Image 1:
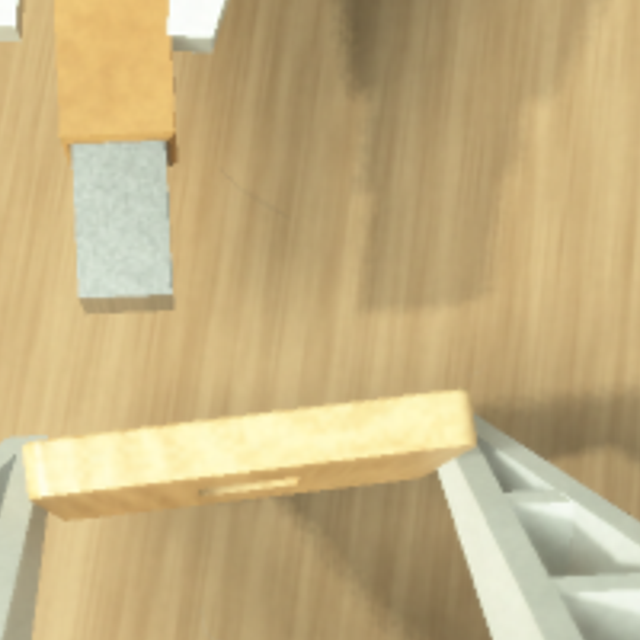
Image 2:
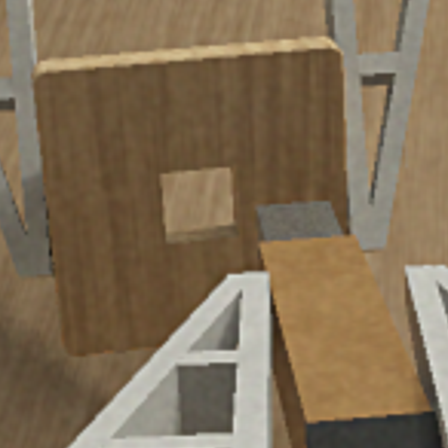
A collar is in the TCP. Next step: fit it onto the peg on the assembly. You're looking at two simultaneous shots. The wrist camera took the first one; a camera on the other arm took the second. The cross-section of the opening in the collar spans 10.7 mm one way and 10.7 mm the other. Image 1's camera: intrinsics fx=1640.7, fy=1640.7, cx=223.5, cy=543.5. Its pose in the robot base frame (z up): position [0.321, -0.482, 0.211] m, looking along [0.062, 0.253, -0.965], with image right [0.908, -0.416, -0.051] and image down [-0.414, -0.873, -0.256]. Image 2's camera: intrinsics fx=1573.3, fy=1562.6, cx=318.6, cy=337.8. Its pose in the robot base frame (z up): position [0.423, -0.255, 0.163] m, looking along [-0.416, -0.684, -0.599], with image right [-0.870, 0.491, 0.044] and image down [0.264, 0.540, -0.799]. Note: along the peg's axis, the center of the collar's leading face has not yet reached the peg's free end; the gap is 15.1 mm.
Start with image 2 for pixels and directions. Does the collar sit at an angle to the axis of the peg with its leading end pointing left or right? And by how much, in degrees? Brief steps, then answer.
Leading end at (200, 205)
10 mm back along its center line: (191, 184)
If it were straight, that would be at (196, 183)
The difference has a component of 4.9 px left
At about 6.71 px/mm, that's 4.9 / 6.71 = 0.7 mm
Its tail end leans asin(0.7 / 10) = 4° that way, so its leading end points right
Answer: 4° right

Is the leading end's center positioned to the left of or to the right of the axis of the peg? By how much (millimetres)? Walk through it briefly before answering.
Leading end at (200, 205), peg at (293, 237)
Gap along the axis ≈ 15.1 mm
Pushed straight on, it lands at (207, 241)
Its miss has a component of 84.8 px left
Scale that way ≈ 7.4 px/mm
Offset = 84.8 / 7.4 = 11.5 mm
Answer: 11.5 mm left

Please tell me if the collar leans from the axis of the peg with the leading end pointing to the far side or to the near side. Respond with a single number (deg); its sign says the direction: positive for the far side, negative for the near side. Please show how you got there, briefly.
Leading end at (200, 205)
10 mm back along its center line: (191, 184)
If it were straight, that would be at (196, 183)
The difference has a component of 1.2 px to the near side
At about 6.37 px/mm, that's 1.2 / 6.37 = 0.2 mm
Its tail end leans asin(0.2 / 10) = 1° that way, so its leading end points to the far side
Answer: +1
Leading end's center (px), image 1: (242, 437)
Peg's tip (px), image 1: (127, 304)
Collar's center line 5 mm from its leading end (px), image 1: (247, 483)
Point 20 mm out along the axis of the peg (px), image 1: (136, 488)
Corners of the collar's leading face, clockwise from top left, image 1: (19, 442), (474, 387), (415, 434), (60, 477)
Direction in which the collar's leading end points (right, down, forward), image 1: [-0.12, -0.99, 0.04]
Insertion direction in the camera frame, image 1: [-0.05, -1.00, 0.03]
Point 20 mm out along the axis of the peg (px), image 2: (278, 191)
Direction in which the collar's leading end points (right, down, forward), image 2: [0.20, 0.40, -0.89]
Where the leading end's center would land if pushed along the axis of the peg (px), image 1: (235, 299)

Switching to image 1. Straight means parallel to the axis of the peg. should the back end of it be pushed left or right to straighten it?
left

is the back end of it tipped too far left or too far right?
right
